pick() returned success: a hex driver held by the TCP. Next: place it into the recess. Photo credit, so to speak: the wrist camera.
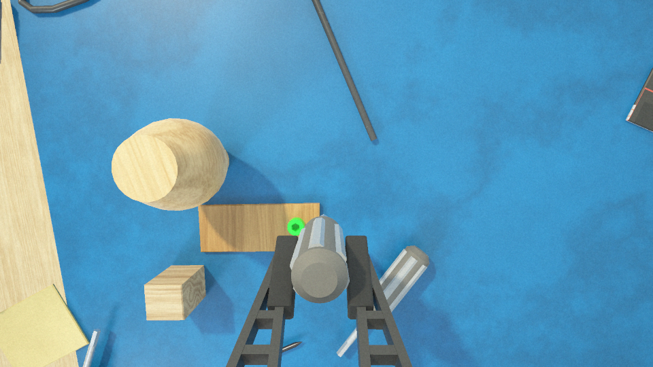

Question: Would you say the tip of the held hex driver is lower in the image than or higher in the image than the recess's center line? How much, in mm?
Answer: Higher, 12 mm

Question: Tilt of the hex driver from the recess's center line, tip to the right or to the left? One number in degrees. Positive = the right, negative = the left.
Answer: -2

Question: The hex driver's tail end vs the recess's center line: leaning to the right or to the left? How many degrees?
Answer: Right, 2°

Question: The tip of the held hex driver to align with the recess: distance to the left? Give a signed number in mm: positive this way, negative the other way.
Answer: 18

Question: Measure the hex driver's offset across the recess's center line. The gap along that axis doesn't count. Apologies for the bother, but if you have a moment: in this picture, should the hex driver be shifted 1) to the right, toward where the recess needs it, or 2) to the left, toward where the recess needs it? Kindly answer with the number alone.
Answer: 2

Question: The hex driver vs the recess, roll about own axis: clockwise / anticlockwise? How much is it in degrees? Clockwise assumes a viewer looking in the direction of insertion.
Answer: Hard to tell from this view: probably between 28° clockwise and 5° anticlockwise. I'd look again from closer, or from another side.

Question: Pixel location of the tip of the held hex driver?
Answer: (323, 218)

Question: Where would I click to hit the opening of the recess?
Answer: (295, 227)

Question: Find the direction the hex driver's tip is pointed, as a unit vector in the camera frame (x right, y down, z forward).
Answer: [0.01, -0.12, 0.99]

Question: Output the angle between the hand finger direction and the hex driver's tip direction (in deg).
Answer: 33°

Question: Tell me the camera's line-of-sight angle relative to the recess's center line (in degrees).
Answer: 14°

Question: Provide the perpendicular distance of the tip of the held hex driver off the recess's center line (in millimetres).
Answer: 22 mm
